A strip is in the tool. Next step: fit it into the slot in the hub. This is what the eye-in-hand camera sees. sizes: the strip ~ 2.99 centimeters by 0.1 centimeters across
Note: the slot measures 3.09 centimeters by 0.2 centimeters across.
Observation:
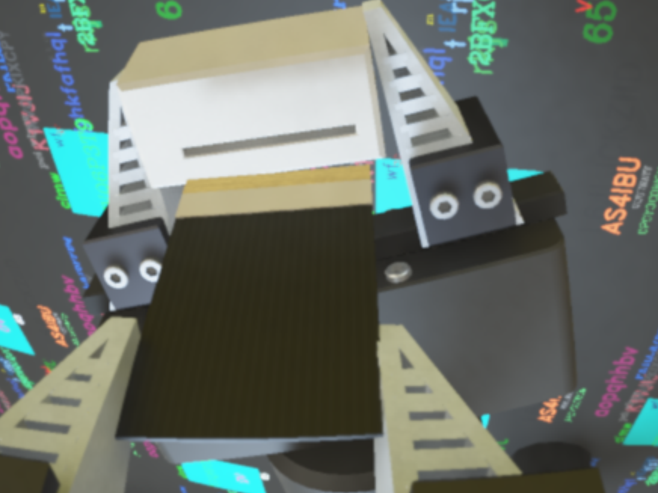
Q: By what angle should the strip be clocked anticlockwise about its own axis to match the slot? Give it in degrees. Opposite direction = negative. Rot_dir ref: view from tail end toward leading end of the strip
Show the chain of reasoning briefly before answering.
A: Across its leading end, its midline runs from (189, 181) to (368, 167)
Matched to the slot, that would run from (190, 185) to (367, 163)
So it's rolled about 3° clockwise
So: 3
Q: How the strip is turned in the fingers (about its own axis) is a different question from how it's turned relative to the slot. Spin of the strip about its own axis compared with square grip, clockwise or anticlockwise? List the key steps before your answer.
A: Across its leading end, its midline runs from (189, 181) to (368, 167)
Square in the fingers, that would run from (187, 172) to (368, 176)
So it's rolled about 7° anticlockwise
So: Anticlockwise
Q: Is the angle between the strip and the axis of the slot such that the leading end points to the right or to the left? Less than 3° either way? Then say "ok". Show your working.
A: Leading end at (277, 174)
30 mm back along its center line: (259, 310)
If it were straight, that would be at (262, 309)
The difference has a component of 3.1 px to the left
At about 7.91 px/mm, that's 3.1 / 7.91 = 0.4 mm
Its tail end leans asin(0.4 / 30) = 1° that way, so its leading end points to the right
So: ok
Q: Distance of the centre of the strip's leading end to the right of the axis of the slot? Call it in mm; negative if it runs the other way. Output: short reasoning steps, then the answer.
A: Leading end at (277, 174), slot at (267, 141)
Gap along the axis ≈ 9.9 mm
Pushed straight in, it lands at (280, 142)
Its miss has a component of 12.6 px to the right
Scale that way ≈ 5.78 px/mm
Offset = 12.6 / 5.78 = 2.2 mm
So: 2.2
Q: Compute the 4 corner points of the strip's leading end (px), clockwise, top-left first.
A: (188, 179), (367, 164), (368, 169), (189, 183)
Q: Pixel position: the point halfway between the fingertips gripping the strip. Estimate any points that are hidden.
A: (255, 344)
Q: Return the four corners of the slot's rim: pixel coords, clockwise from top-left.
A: (181, 148), (355, 124), (357, 134), (184, 157)
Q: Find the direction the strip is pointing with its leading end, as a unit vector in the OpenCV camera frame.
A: [0.04, -0.52, 0.85]
